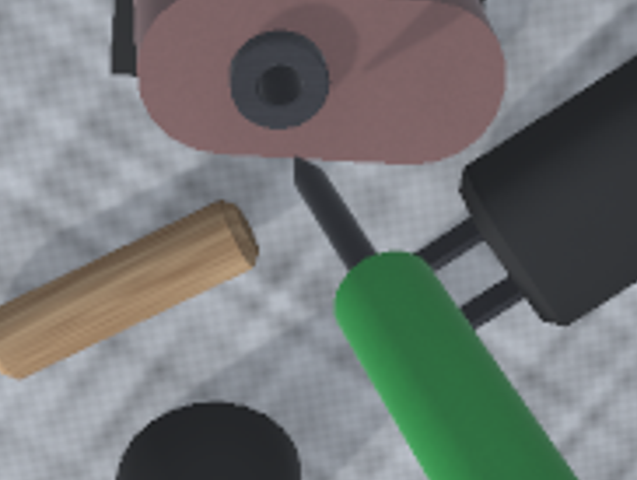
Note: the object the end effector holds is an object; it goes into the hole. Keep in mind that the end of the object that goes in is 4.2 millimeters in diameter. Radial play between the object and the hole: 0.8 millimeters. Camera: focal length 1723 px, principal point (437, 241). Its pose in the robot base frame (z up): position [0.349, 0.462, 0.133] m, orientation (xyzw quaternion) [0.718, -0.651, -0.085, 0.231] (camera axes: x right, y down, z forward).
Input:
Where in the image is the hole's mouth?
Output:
(280, 86)
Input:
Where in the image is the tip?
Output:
(295, 157)
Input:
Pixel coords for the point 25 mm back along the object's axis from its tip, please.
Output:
(355, 251)
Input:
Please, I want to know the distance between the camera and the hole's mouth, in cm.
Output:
22.5 cm
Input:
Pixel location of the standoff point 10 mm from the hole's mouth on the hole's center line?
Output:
(287, 121)
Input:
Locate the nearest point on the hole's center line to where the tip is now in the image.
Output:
(283, 99)
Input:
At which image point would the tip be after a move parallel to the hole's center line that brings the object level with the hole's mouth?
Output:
(293, 143)
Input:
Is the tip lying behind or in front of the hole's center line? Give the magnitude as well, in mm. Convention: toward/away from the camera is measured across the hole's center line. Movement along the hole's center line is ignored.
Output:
Behind, 8.6 mm
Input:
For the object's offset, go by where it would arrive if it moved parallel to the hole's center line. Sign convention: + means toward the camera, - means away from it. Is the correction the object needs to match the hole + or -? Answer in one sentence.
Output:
The correction is +.
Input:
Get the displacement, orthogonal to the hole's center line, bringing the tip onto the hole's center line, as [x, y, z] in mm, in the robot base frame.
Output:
[8.2, 2.5, 0.7]
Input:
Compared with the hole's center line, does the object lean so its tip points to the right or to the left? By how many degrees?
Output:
Left, 11°
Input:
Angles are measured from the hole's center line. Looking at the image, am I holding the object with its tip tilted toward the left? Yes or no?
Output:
Yes
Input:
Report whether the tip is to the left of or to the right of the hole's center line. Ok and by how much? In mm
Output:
Right, 0.1 mm
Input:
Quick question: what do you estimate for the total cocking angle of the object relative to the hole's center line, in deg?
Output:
11°
